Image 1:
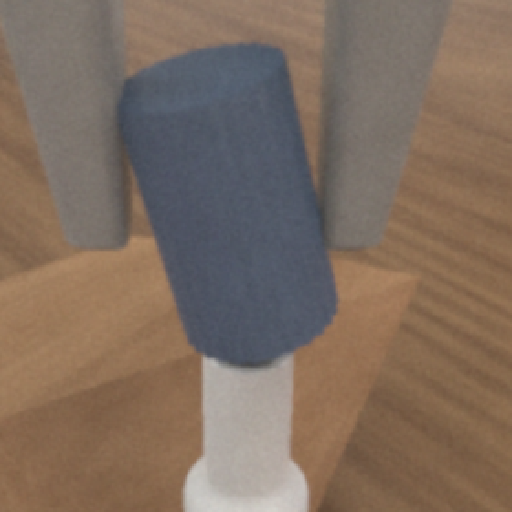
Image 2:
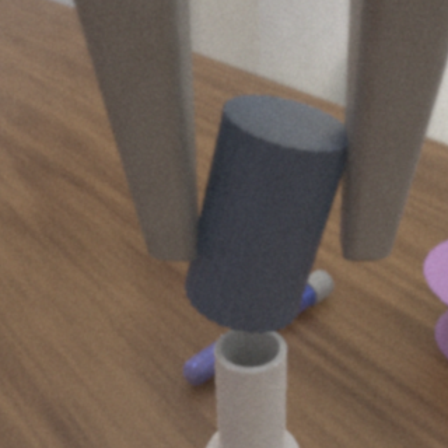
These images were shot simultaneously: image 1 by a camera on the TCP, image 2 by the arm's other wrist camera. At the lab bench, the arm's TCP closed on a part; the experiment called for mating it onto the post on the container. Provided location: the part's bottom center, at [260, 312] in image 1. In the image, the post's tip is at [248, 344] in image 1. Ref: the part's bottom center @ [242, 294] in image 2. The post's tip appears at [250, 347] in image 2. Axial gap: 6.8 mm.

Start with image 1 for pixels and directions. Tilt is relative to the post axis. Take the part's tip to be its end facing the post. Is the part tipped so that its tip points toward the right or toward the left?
Its tip points toward the right.
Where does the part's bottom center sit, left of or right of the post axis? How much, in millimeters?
1.4 mm right
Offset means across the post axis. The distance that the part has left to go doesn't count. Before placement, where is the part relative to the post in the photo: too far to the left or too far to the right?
It's too far to the right.
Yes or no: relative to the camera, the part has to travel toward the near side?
No
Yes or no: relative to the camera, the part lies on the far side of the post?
No
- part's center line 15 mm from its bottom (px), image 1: [228, 191]
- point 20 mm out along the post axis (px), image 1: [250, 188]
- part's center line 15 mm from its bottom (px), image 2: [266, 206]
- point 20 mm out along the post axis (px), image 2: [248, 228]
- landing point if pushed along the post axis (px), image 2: [243, 332]
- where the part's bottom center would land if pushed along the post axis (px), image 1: [259, 363]
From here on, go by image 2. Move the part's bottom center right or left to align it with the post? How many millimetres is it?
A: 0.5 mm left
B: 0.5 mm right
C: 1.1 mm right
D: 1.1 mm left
C
